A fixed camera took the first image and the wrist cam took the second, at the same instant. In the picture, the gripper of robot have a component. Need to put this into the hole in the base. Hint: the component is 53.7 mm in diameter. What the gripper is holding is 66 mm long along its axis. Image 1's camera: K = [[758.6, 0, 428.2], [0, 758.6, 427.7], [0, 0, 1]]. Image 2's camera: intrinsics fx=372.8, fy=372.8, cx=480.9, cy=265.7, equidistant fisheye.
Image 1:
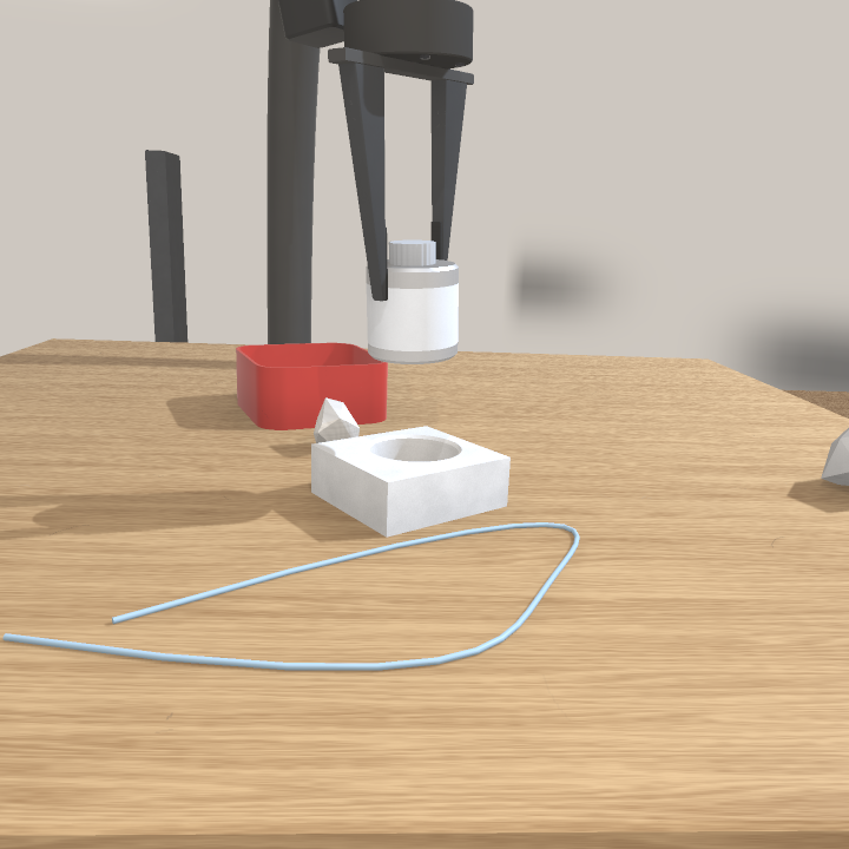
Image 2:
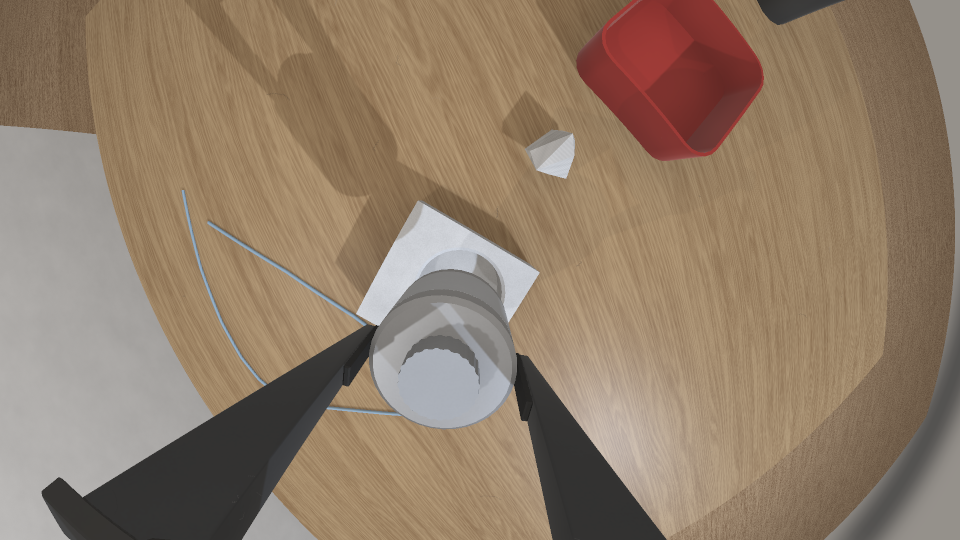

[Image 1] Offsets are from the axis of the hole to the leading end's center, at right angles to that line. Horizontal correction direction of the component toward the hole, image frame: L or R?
R
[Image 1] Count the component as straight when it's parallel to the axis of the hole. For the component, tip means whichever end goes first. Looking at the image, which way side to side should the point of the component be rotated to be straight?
Left
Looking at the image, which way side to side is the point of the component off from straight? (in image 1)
Right
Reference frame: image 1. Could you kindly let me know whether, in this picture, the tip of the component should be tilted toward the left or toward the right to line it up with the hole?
The tip should be tilted toward the left.
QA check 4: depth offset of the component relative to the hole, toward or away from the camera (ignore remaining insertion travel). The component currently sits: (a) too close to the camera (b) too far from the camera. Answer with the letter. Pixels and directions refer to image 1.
a
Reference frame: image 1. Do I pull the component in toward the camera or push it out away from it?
Push it out away from the camera, 4.9 mm.
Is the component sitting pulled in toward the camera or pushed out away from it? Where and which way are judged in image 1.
Pulled in toward the camera, 4.9 mm.
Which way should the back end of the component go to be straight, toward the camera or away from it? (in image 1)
Away from the camera, by 4°.
